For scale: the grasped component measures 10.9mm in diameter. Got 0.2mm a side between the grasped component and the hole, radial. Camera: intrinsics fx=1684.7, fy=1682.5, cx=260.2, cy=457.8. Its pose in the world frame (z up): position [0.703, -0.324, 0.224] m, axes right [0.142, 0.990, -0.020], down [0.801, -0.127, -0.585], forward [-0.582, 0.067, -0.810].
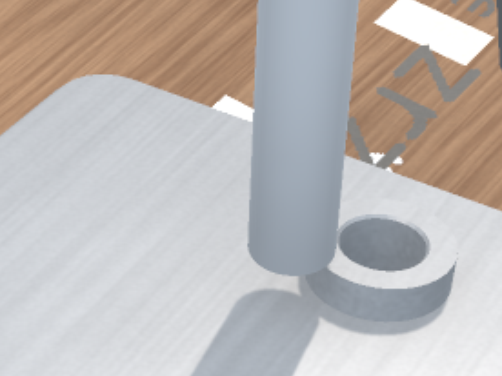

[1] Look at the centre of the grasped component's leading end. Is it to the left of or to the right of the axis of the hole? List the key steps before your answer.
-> Tip at (291, 246), hole at (383, 242)
Gap along the axis ≈ 2.5 mm
Pushed straight in, it lands at (290, 262)
Its miss has a component of 89.6 px to the left
Scale that way ≈ 7.95 px/mm
Offset = 89.6 / 7.95 = 11.3 mm
Answer: left
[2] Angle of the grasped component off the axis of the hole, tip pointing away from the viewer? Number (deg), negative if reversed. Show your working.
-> If it were straight, the grasped component would be seen about 53° from end-on
It's seen about 50° from end-on
Its back end leans 53 - 50 = 3° toward the viewer, so its tip points away from the viewer
Answer: 3
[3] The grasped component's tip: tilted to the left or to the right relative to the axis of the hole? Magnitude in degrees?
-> right, 2°
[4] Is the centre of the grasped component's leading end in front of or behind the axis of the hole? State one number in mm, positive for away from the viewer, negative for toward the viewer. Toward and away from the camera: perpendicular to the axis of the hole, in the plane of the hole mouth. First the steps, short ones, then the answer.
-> Tip at (291, 246), hole at (383, 242)
Gap along the axis ≈ 2.5 mm
Pushed straight in, it lands at (290, 262)
Its miss has a component of 32.4 px toward the viewer
Scale that way ≈ 4.78 px/mm
Offset = 32.4 / 4.78 = 6.8 mm
Answer: -6.8
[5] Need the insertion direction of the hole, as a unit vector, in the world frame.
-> [0.16, -0.12, -0.98]
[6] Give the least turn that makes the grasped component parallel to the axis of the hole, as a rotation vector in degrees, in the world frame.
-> [-3, -3, 0]
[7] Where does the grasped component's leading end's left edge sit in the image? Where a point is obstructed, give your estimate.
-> (248, 241)
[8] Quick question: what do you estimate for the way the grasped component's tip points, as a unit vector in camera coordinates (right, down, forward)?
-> [-0.04, 0.67, 0.74]
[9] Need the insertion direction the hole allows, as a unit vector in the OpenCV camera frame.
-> [-0.07, 0.72, 0.69]
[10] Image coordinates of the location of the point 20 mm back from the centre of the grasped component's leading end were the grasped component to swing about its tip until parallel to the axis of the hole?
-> (306, 107)
